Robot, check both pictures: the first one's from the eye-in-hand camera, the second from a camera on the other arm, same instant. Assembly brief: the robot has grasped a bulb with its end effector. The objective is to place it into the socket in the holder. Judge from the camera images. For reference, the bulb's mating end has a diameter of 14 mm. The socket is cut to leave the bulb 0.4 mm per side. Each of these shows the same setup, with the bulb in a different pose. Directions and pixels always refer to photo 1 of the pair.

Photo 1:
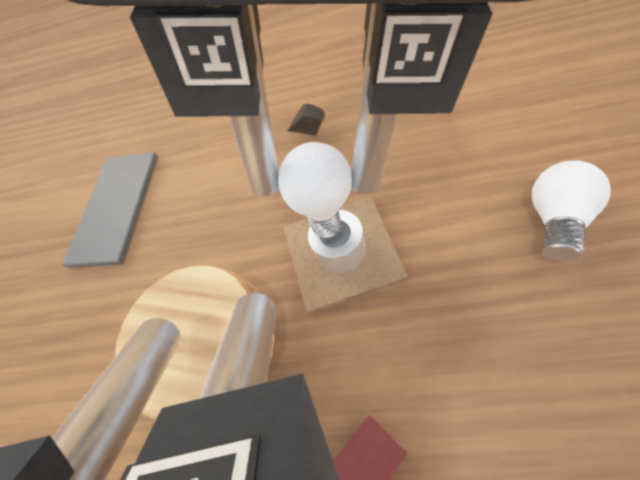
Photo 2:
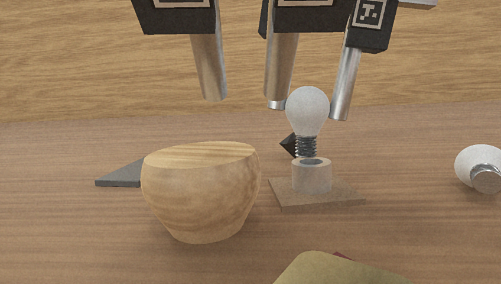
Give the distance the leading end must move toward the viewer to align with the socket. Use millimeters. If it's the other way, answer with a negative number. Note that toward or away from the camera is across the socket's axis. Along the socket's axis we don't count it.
3.3
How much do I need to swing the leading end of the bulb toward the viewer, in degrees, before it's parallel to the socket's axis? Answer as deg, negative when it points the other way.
-3
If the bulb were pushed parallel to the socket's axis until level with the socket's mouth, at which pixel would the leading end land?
[327, 228]

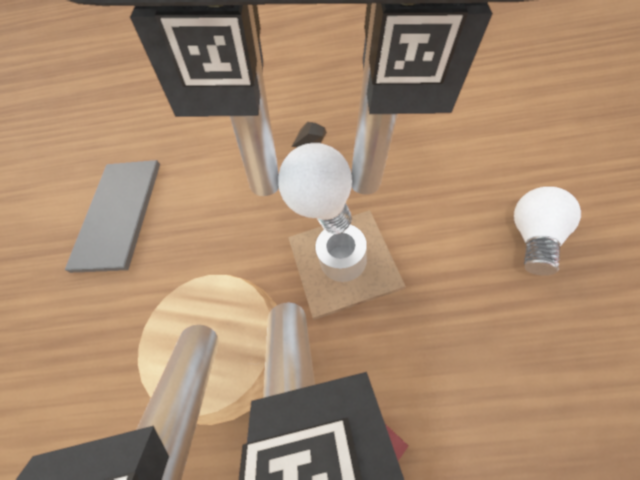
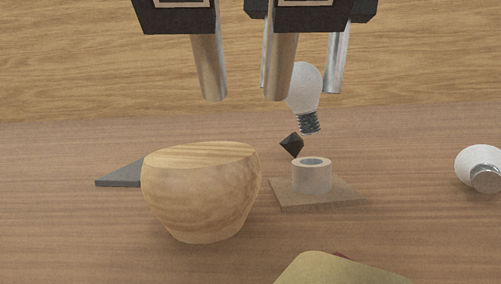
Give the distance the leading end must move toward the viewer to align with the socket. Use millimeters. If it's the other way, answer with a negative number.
2.6
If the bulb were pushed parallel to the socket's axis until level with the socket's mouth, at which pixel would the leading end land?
[340, 240]

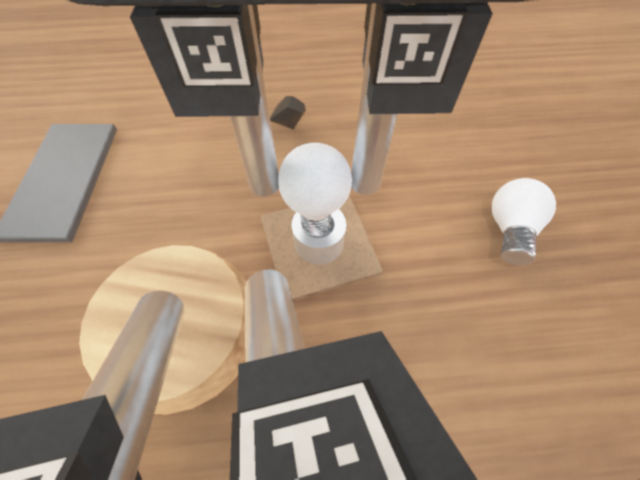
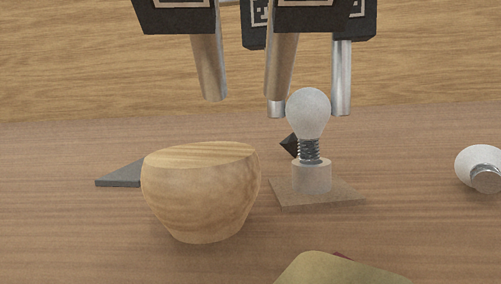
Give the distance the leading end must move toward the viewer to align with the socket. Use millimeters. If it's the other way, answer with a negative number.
-1.0
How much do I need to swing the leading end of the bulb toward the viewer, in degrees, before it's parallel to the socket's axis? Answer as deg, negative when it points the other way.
0
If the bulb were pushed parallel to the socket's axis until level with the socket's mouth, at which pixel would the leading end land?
[315, 226]

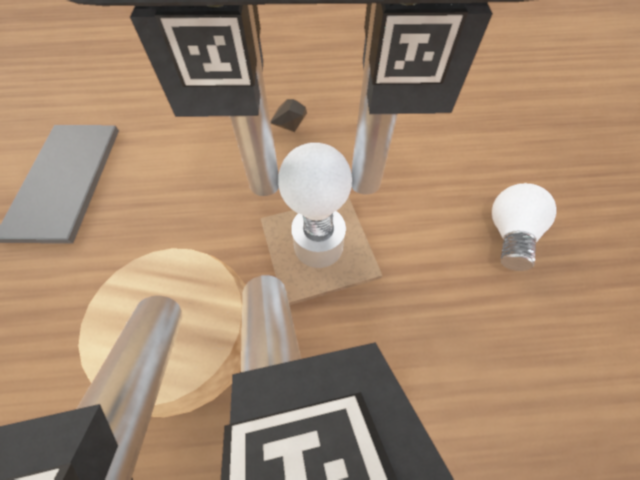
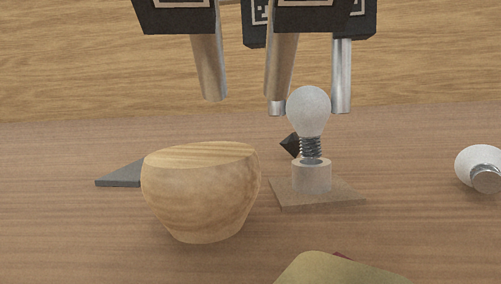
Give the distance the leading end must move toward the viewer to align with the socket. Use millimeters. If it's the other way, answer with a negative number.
0.3
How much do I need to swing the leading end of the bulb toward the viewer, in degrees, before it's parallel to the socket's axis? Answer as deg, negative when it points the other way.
0
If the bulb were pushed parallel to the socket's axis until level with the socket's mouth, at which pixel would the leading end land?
[318, 227]

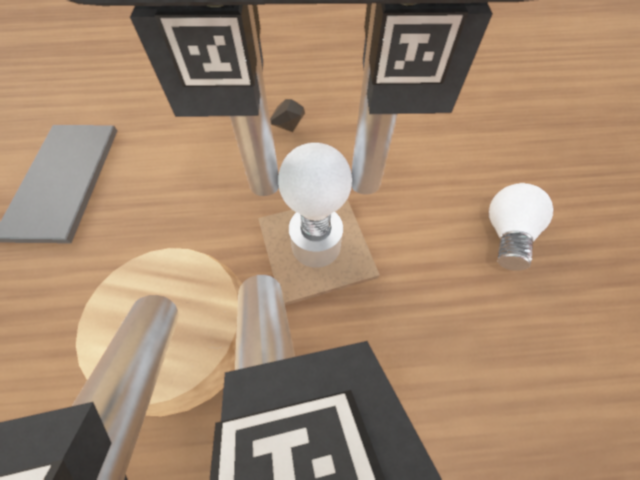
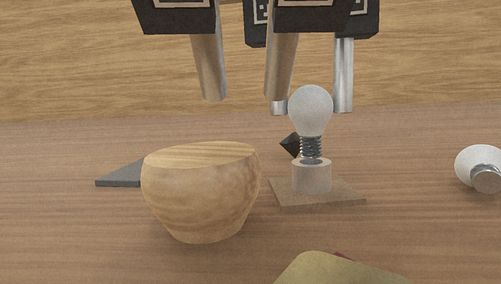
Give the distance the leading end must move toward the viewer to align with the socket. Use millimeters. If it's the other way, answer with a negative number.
0.0
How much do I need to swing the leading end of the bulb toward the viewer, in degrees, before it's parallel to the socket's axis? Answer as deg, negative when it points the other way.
0
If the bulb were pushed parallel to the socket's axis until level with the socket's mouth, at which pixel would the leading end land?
[315, 227]

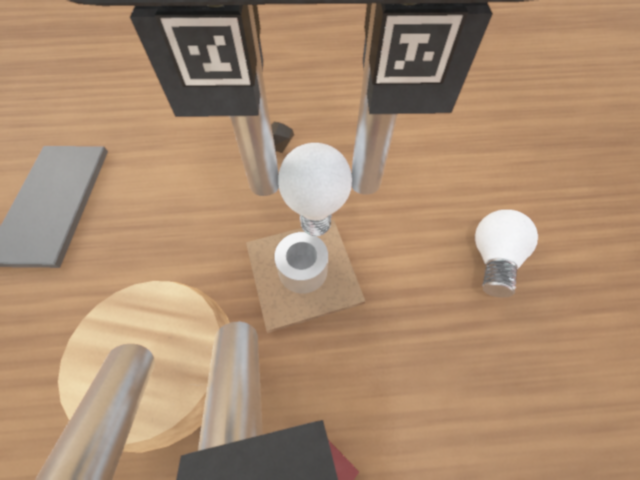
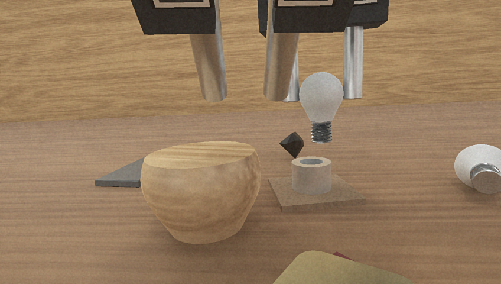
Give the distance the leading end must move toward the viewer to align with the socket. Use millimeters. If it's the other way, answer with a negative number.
10.2
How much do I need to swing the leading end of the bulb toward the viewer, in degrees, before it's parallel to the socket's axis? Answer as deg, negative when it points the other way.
0
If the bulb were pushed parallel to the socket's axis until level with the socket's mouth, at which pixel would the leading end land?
[316, 235]
